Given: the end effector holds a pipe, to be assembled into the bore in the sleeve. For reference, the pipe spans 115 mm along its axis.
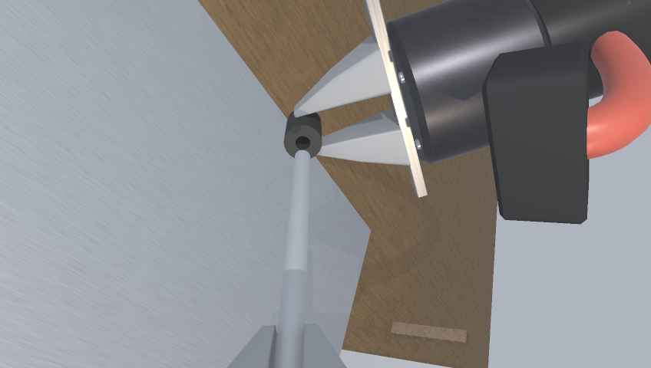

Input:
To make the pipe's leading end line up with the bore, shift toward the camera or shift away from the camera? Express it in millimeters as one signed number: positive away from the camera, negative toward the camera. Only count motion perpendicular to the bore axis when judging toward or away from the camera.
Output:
1.8

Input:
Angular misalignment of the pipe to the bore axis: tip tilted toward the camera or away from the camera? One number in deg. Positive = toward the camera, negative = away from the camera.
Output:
0
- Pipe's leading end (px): (302, 157)
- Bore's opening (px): (302, 143)
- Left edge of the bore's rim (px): (295, 142)
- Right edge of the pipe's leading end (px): (310, 157)
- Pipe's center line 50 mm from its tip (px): (298, 224)
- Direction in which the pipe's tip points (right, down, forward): [-0.02, -0.51, 0.86]
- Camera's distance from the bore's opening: 19.8 cm
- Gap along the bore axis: 18.3 mm
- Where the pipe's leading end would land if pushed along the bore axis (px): (303, 139)
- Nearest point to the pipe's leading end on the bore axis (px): (301, 160)
